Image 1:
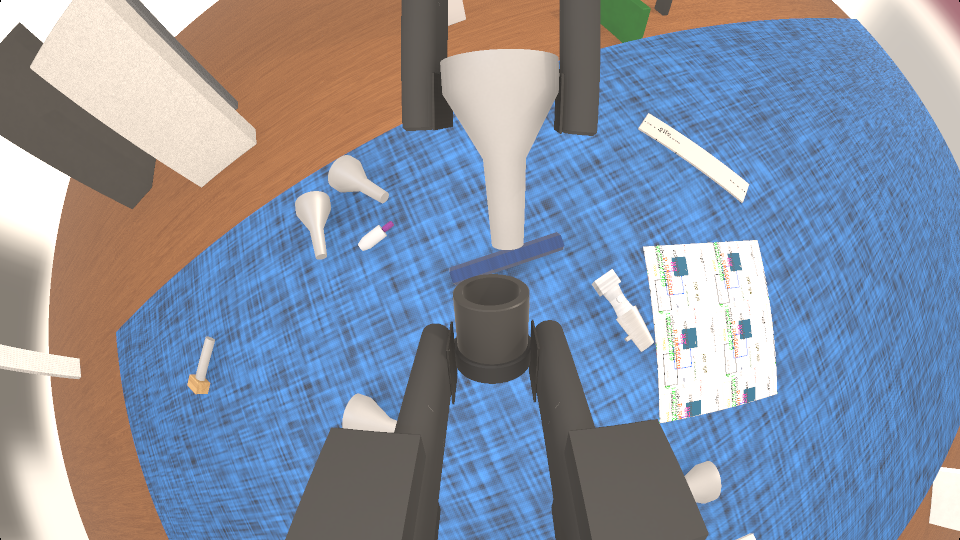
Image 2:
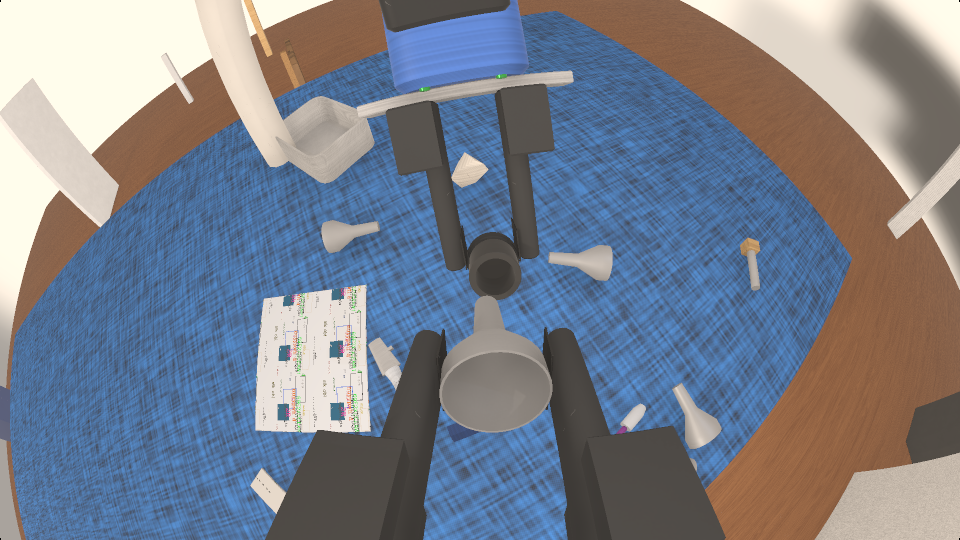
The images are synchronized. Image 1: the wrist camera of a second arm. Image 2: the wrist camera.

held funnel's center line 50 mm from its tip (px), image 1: [501, 91]
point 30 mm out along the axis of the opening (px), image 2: [499, 307]
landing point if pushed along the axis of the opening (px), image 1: [507, 279]

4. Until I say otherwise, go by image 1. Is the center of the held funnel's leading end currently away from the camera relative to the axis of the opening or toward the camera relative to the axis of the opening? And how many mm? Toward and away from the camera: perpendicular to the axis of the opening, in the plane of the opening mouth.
away, 7.8 mm

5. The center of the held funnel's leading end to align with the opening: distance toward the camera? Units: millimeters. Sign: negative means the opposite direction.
7.8
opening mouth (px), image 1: [491, 290]
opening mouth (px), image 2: [495, 277]
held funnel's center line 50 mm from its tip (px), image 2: [494, 375]
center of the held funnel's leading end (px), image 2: [486, 306]

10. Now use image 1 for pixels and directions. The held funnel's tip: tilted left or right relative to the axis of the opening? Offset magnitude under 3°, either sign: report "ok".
ok
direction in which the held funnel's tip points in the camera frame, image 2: [-0.03, -0.37, 0.93]
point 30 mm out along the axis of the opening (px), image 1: [488, 202]
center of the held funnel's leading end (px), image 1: [507, 243]
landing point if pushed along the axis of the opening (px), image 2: [485, 293]
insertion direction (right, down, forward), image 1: [0.04, 0.90, 0.43]

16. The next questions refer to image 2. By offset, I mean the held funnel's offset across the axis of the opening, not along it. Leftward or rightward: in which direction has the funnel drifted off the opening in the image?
Leftward

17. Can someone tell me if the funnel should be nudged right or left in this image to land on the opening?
It should be nudged right.
